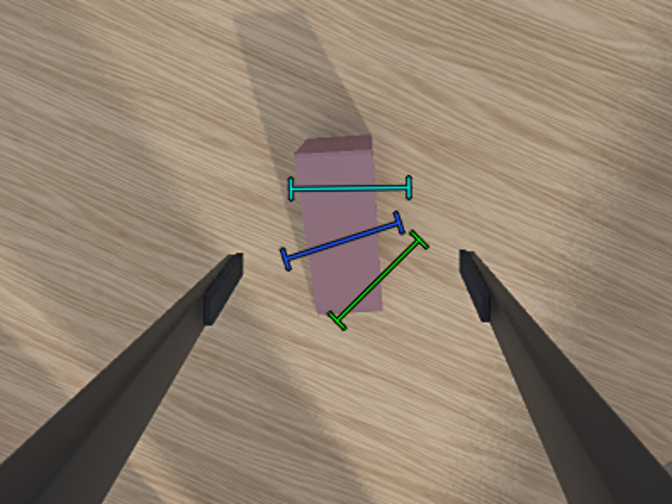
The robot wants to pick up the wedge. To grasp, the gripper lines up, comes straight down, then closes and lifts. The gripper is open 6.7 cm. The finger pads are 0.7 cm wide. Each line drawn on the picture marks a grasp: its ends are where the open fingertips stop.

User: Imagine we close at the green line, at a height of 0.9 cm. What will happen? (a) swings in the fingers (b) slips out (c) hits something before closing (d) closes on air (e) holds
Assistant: b
